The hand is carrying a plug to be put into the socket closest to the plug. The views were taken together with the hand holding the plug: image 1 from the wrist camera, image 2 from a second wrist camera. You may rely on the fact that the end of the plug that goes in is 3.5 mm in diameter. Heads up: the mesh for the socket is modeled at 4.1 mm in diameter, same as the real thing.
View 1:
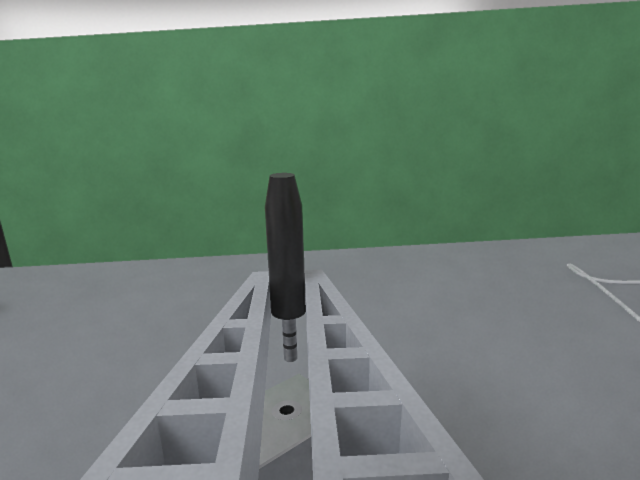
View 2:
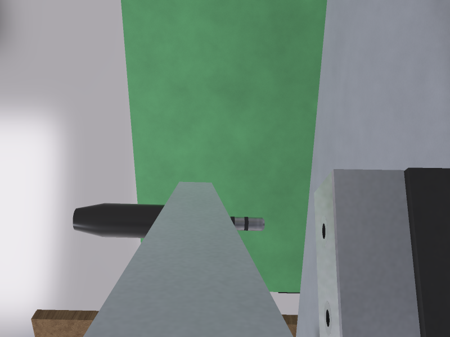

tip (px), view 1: [290, 359]
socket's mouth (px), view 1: [286, 410]
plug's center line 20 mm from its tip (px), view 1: [287, 289]
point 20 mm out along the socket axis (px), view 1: [280, 343]
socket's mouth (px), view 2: [323, 231]
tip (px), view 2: [264, 224]
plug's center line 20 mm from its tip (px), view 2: [186, 222]
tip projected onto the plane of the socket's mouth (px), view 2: [325, 225]
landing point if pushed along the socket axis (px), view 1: [295, 411]
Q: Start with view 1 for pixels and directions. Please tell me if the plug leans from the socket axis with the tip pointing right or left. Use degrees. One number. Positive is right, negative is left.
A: -2
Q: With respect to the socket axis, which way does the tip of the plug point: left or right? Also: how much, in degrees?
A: 2° left
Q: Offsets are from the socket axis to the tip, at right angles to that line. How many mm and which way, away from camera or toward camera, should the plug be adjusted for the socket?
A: 1.2 mm away from the camera.
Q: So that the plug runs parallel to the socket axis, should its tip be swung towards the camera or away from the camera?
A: towards
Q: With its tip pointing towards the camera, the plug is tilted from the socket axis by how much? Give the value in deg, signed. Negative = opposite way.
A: -3
